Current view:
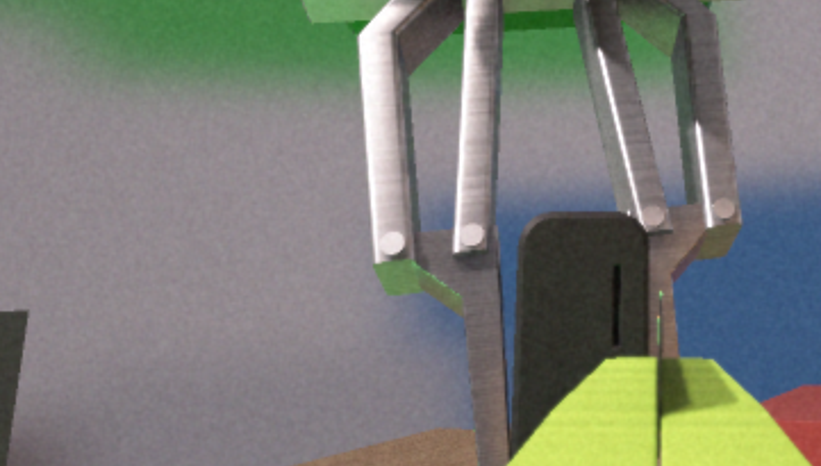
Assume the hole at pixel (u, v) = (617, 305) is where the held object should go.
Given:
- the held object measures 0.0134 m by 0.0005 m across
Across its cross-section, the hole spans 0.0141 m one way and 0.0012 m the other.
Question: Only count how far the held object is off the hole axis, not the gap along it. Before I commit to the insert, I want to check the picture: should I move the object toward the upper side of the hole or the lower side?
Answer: Move it toward the upper side in the picture.
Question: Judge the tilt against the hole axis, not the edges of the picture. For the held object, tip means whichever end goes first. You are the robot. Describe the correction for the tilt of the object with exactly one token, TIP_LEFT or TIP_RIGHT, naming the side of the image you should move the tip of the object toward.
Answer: TIP_LEFT
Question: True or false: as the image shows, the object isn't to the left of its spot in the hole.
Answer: True
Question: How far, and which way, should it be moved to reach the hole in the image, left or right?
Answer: 7 mm left
